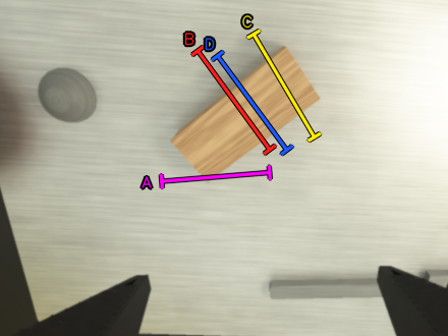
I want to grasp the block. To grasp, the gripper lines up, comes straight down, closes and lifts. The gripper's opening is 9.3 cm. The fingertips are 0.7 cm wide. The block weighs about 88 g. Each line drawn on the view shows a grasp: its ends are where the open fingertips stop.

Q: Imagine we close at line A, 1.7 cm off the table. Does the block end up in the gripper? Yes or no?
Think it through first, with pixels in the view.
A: Open fingertips: [161, 181] and [269, 172]
Way in: clear.
The fingers overlap it by 1.4 cm from their tips.
They meet a corner or a slope.
That's too steep for friction to hold.
Answer: No
